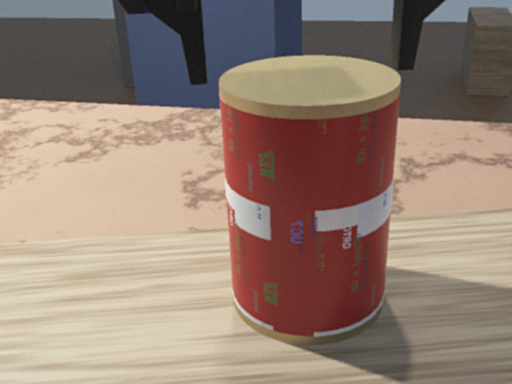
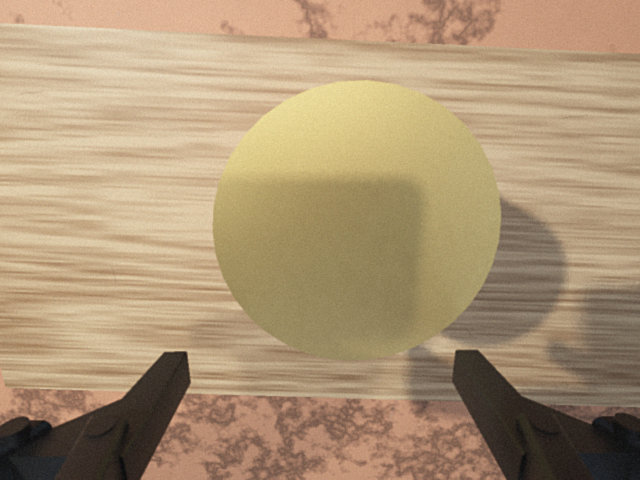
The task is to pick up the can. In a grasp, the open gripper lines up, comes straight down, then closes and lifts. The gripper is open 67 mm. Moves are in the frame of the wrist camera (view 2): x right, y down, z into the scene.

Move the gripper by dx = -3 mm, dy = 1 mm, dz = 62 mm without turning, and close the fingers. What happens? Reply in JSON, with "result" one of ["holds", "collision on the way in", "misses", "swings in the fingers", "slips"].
{"result": "misses"}

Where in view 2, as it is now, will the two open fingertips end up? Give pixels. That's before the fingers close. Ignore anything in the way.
[234, 318] and [392, 317]
